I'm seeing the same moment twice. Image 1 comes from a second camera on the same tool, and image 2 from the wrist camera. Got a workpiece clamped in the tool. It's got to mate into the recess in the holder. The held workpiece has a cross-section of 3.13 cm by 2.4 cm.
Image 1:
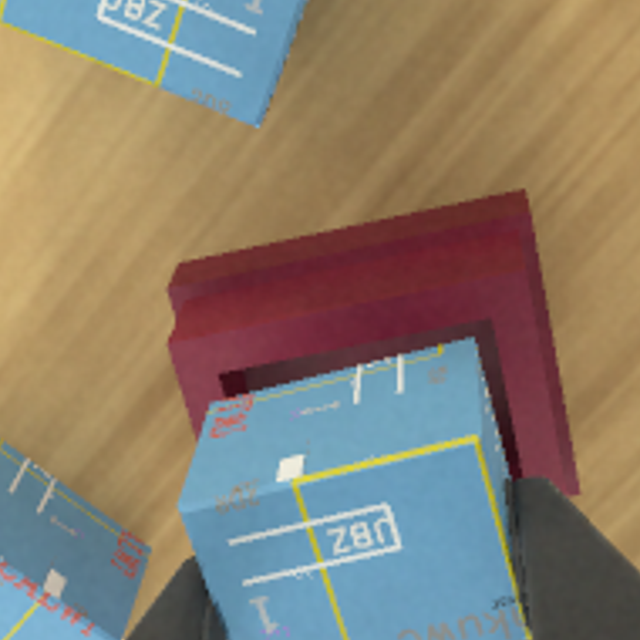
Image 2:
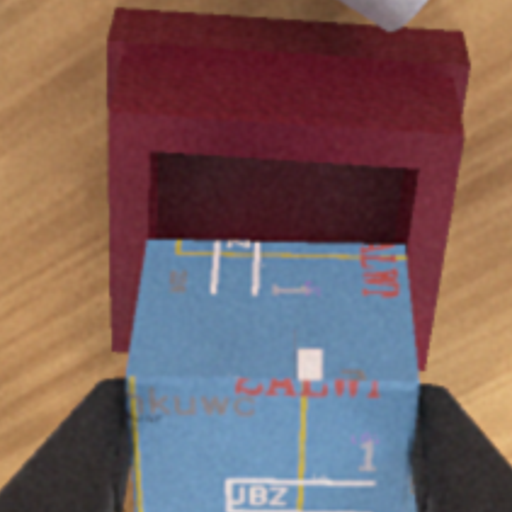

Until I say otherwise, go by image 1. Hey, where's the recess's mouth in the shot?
(377, 444)
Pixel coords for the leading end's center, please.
(368, 460)
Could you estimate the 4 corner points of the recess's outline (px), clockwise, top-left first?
(217, 373), (491, 317), (530, 513), (272, 561)
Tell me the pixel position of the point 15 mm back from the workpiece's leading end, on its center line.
(364, 518)
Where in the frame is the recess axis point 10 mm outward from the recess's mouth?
(375, 479)
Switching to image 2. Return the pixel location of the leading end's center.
(274, 319)
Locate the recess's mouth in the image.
(277, 250)
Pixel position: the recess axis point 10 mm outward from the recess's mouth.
(276, 292)
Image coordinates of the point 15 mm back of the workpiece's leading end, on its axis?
(272, 393)
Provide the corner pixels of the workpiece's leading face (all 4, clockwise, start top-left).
(153, 241), (398, 246), (386, 391), (160, 386)
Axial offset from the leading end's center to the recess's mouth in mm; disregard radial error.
11.3 mm
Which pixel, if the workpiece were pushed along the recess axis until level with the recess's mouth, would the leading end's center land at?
(275, 270)
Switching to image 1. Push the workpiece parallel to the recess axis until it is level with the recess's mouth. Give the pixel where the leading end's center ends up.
(371, 421)
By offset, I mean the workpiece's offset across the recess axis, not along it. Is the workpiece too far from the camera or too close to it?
Too close to the camera, by 3.1 mm.
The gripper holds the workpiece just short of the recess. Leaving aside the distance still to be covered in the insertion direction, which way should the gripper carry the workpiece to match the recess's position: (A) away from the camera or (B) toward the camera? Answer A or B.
A
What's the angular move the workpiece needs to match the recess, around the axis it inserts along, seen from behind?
3 degrees clockwise
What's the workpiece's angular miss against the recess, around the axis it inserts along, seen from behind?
3 degrees counterclockwise
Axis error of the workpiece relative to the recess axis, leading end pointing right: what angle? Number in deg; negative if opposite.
0
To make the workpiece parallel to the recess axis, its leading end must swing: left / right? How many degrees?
0°
